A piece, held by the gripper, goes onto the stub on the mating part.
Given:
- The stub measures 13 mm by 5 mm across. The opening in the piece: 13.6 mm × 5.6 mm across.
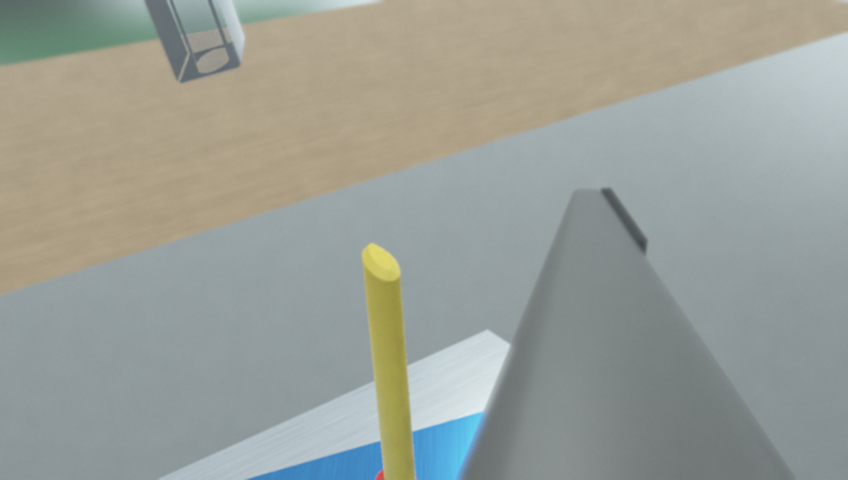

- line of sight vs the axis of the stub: 63°
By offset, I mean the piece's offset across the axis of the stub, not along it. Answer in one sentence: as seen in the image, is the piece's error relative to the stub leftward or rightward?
Its error is leftward.
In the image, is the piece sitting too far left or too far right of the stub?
Left
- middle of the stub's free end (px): [379, 256]
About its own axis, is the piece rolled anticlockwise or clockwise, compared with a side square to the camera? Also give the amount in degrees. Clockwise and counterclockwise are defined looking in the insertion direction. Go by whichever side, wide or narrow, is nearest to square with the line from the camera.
clockwise, 9°
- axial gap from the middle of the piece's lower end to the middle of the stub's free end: 30.4 mm
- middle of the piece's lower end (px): [213, 60]
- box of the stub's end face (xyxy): [368, 243, 392, 270]
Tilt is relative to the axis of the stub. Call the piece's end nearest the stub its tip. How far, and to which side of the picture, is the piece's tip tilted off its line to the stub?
11° to the right
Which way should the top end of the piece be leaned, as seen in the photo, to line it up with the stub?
Right
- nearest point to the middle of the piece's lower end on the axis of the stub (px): [363, 69]
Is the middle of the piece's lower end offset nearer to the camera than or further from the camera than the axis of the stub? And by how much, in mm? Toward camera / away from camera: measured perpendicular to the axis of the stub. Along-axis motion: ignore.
further, 15.8 mm
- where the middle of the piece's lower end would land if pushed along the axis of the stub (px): [243, 232]
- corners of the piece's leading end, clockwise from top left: [188, 53], [245, 37], [241, 67], [177, 85]
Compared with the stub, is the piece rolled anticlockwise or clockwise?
clockwise
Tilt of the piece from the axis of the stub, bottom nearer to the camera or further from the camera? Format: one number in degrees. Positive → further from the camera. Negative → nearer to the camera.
2
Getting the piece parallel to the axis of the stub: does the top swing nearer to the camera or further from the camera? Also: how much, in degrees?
further, 2°
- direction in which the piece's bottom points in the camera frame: [0.23, 0.84, 0.49]
